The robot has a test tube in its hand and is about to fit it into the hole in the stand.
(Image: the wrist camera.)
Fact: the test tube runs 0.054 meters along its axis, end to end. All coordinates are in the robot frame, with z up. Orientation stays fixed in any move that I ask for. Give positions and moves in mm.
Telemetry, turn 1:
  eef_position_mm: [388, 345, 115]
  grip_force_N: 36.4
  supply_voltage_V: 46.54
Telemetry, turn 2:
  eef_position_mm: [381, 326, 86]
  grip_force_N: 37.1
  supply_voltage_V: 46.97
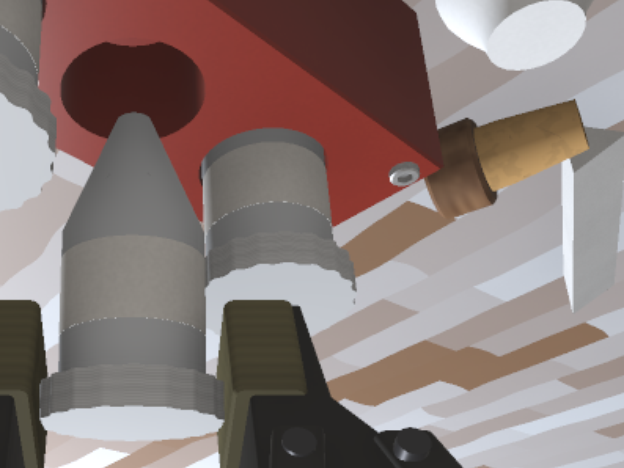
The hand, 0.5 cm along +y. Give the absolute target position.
[381, 331, 86]
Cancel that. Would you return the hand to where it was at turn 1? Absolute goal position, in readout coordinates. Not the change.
[388, 345, 115]
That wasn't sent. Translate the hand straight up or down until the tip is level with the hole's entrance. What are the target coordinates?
[381, 326, 82]
